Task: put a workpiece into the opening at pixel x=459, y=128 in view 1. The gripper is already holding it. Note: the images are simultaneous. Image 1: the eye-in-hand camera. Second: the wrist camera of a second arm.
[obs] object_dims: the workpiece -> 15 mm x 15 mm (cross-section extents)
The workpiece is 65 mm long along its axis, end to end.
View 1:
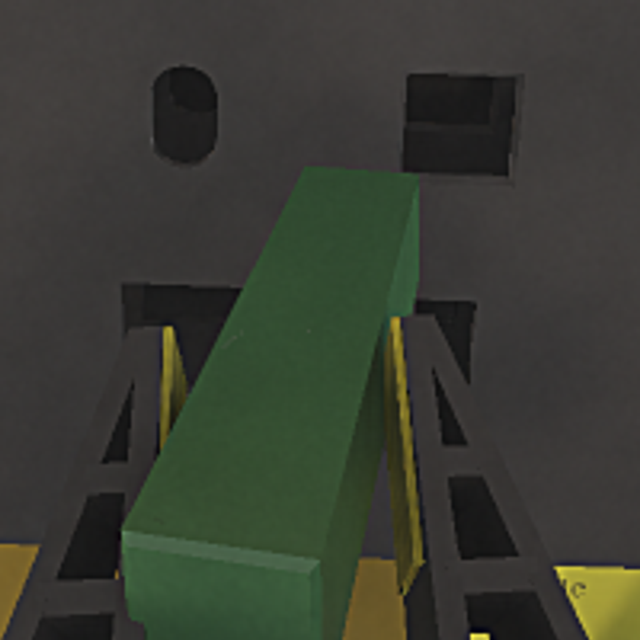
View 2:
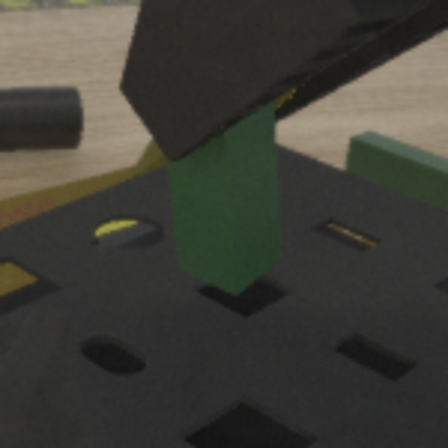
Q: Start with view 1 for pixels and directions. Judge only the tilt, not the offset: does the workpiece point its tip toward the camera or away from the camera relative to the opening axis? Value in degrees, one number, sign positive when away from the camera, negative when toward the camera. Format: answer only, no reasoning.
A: 3
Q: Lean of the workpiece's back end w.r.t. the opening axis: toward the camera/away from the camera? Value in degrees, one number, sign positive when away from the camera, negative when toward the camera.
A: -3
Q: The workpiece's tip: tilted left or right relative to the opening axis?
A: right
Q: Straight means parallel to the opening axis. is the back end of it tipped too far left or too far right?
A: left
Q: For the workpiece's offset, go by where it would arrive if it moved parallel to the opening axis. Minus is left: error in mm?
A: -15.1 mm
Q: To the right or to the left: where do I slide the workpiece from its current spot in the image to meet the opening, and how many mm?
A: To the right, 15.1 mm
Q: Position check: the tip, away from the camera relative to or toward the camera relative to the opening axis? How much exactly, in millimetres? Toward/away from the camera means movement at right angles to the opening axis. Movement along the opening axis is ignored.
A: 4.3 mm away
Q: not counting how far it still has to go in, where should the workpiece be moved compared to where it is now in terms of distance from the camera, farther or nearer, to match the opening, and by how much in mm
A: nearer, 4.3 mm
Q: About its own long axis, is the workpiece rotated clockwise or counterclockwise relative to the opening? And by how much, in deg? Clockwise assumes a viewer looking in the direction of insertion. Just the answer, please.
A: 3° counterclockwise
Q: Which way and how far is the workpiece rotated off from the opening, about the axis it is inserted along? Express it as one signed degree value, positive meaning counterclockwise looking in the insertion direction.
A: +3°
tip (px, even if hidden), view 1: [363, 220]
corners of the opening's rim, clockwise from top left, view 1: [407, 74], [518, 79], [509, 180], [401, 176]
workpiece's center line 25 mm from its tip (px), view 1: [326, 327]
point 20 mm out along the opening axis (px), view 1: [478, 193]
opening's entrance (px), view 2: [242, 288]
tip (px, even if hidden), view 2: [230, 266]
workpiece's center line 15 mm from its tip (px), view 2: [226, 206]
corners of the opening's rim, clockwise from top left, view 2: [192, 287], [239, 264], [291, 290], [245, 315]
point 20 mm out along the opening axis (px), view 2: [249, 208]
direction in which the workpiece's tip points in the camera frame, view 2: [0.08, 0.80, 0.59]
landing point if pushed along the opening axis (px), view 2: [225, 324]
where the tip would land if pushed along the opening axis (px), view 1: [360, 172]
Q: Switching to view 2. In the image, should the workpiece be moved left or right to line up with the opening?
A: Right
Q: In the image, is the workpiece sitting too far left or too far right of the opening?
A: Left
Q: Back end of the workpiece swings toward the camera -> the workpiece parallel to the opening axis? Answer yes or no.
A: no
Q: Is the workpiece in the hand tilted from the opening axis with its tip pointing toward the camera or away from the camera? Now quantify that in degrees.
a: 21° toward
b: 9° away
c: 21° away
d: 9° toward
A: b
